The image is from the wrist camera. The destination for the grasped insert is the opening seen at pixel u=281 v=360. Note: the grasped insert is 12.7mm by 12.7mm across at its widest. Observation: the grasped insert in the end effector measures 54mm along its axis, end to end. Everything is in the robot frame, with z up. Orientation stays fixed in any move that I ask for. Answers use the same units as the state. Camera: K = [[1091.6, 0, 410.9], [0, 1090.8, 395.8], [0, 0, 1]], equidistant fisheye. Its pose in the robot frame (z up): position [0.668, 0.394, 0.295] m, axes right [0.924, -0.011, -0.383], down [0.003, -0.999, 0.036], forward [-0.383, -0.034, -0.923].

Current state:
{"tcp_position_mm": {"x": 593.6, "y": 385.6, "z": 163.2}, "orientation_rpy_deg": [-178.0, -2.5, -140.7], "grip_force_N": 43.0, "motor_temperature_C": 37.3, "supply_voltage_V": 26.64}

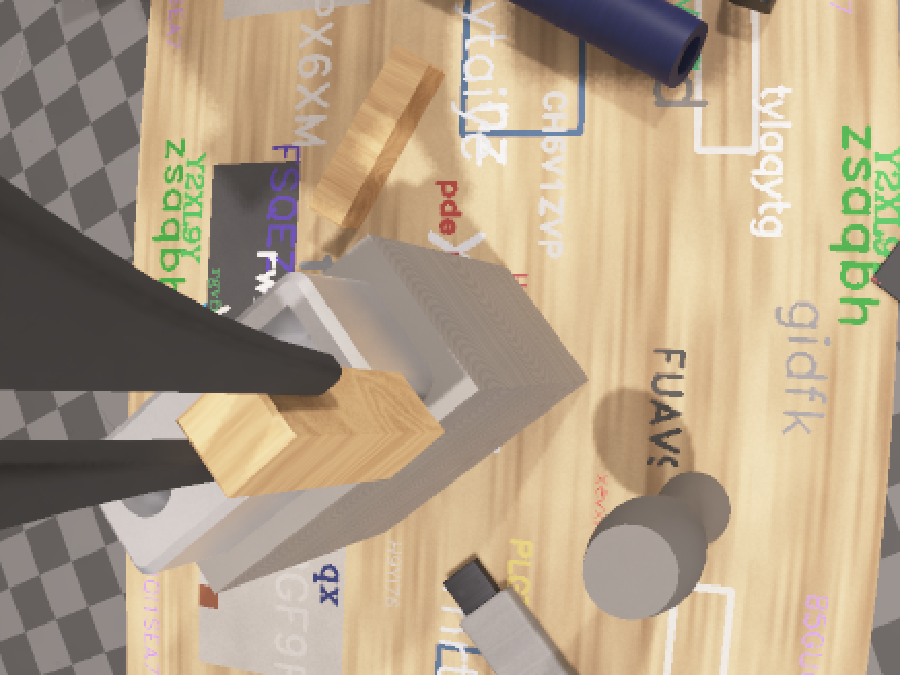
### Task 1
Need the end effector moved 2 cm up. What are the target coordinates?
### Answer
{"x": 593.6, "y": 385.6, "z": 183.2}

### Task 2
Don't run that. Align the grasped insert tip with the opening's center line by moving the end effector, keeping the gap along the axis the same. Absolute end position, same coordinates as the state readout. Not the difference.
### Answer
{"x": 570.8, "y": 396.9, "z": 163.2}
